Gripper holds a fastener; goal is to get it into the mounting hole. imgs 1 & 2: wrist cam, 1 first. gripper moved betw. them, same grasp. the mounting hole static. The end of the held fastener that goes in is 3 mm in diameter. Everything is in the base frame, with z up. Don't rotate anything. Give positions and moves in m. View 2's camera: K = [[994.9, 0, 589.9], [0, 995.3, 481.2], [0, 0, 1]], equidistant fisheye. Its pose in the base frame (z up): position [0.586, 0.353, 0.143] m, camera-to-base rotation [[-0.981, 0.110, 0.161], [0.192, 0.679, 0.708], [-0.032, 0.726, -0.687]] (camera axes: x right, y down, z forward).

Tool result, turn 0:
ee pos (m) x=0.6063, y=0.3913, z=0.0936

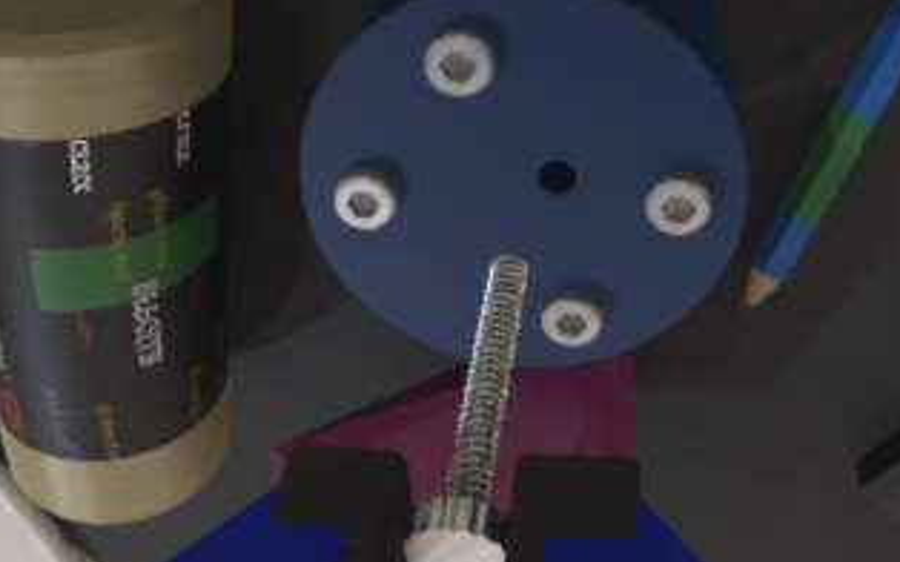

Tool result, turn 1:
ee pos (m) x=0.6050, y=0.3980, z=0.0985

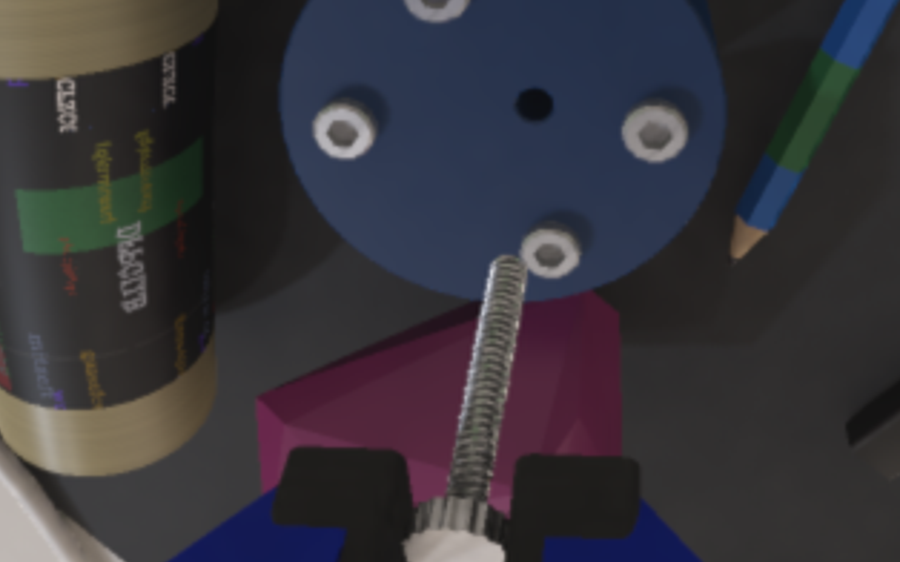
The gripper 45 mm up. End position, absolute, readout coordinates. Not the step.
x=0.6050, y=0.3980, z=0.1435
